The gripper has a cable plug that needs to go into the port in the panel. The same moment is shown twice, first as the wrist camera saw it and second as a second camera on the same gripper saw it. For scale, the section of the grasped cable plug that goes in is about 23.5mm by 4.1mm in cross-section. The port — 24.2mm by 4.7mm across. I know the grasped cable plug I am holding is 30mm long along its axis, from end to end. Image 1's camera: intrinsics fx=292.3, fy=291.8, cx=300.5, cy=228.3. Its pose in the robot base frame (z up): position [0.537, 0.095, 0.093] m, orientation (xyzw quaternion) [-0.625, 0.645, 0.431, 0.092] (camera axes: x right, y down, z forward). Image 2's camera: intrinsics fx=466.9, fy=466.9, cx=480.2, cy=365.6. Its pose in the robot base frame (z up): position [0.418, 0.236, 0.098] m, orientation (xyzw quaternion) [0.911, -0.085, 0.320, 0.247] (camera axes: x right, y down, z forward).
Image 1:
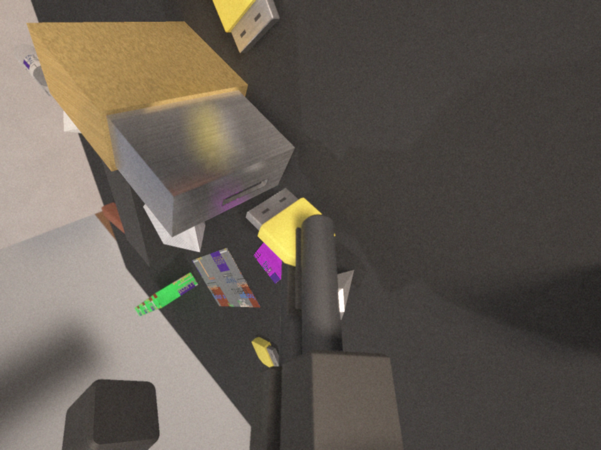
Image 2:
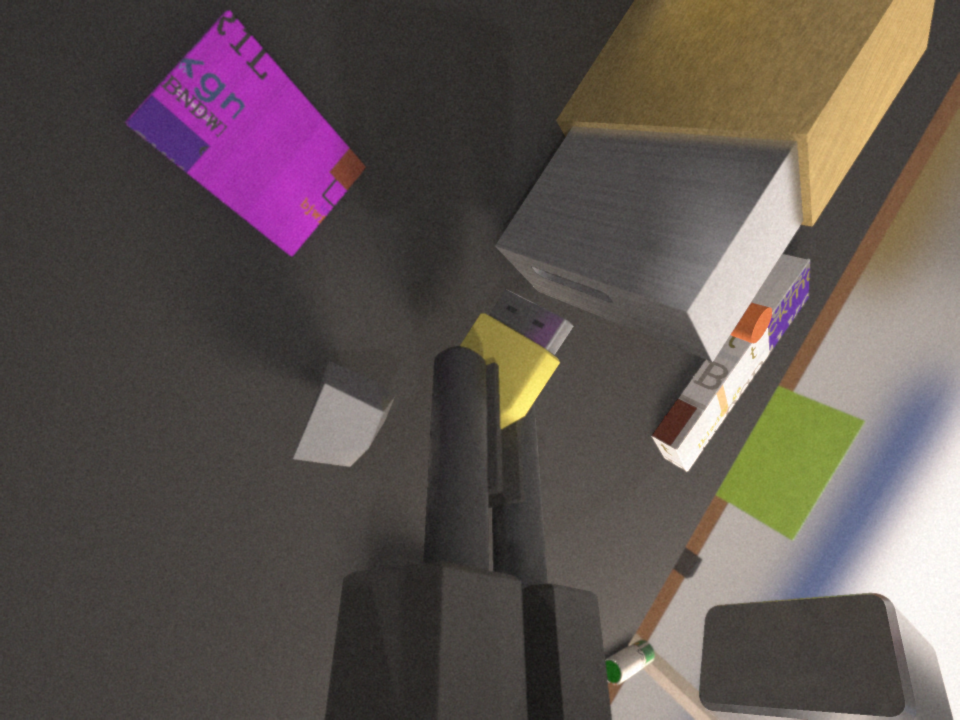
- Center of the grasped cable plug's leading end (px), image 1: (266, 201)
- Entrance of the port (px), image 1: (245, 191)
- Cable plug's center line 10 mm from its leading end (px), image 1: (283, 217)
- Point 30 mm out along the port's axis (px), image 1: (293, 244)
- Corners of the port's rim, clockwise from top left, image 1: (223, 199), (268, 178), (265, 185), (221, 206)
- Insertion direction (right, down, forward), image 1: [-0.66, -0.72, 0.19]
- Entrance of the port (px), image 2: (569, 283)
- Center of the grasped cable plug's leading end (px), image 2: (537, 306)
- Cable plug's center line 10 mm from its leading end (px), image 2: (516, 339)
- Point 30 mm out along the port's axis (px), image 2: (503, 386)
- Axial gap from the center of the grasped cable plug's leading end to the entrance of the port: 8.4 mm
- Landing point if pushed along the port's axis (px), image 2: (555, 278)
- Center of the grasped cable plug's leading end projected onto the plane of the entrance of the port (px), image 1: (254, 188)
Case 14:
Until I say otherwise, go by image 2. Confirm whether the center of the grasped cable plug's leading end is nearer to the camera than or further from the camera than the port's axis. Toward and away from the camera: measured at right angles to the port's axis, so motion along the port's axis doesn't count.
Further
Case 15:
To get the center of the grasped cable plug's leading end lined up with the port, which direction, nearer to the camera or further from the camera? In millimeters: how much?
2.8 mm nearer
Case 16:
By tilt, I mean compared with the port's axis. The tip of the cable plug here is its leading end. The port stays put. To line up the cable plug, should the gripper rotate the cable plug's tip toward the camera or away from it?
Rotate the tip 4° away from the camera.
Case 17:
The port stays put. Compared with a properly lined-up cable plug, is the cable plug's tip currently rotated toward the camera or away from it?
The tip is rotated 4° toward the camera.
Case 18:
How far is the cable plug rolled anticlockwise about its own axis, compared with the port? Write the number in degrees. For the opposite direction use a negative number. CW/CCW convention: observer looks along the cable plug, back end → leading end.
2
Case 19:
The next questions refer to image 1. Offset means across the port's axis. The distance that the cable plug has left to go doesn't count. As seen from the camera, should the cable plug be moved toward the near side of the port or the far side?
near
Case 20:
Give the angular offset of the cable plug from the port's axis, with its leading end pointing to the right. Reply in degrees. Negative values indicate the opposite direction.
-4
